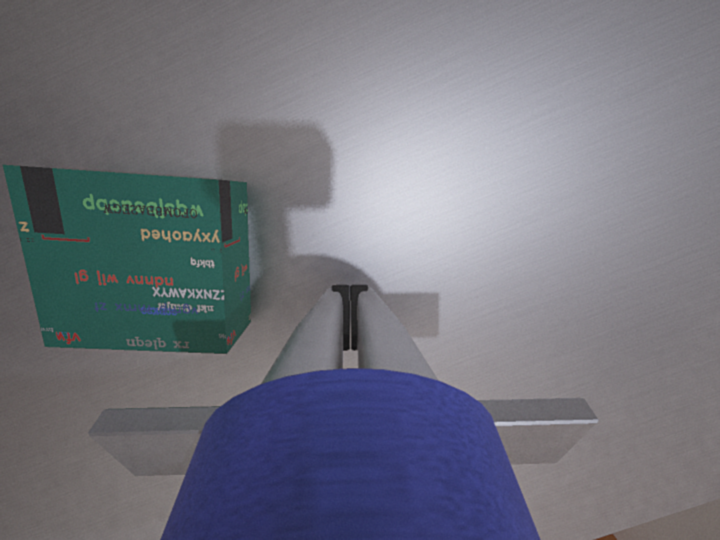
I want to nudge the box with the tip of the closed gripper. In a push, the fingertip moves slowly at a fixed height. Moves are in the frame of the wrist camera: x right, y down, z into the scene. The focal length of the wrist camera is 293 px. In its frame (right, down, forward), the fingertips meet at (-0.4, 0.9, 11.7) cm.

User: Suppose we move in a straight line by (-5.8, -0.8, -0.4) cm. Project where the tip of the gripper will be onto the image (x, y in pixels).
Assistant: (199, 273)

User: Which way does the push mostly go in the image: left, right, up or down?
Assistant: left

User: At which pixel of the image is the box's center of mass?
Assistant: (152, 259)

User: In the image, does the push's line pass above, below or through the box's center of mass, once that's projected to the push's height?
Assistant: Through it

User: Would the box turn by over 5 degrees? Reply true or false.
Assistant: false
